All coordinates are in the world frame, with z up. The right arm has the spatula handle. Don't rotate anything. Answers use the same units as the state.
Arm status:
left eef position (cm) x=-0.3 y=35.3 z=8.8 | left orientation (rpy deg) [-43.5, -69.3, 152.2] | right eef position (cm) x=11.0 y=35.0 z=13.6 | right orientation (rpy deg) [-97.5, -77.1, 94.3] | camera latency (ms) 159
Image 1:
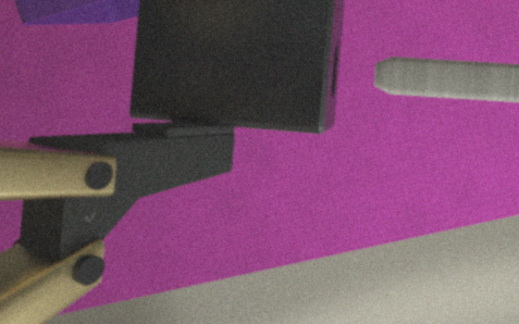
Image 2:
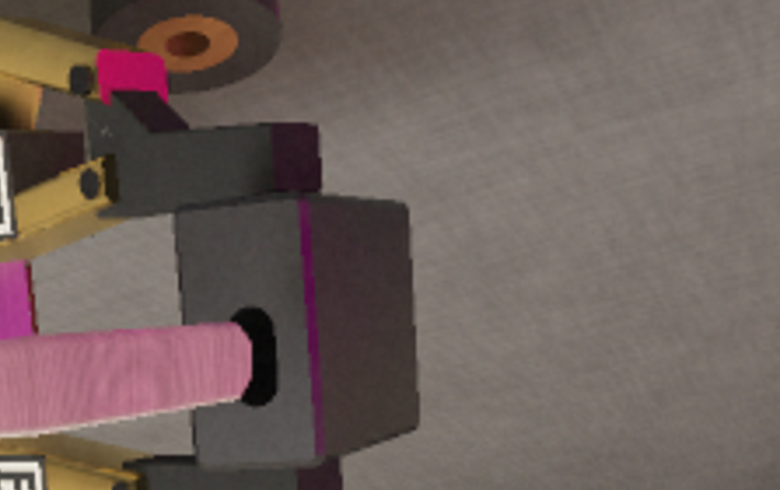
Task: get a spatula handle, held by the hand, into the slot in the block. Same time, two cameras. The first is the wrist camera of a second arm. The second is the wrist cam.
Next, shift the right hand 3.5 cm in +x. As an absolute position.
x=14.5 y=35.0 z=13.6
